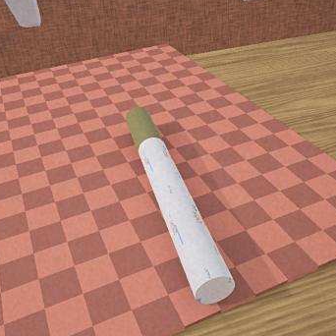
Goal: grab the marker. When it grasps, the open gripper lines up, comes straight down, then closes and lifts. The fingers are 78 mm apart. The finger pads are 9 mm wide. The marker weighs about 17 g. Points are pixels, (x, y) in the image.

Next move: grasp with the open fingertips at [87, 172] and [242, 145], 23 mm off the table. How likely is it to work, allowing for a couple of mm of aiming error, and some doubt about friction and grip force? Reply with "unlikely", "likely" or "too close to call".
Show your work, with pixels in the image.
Way in: clear.
Between the pads: nothing. They close 7 mm short of it.
Answer: unlikely
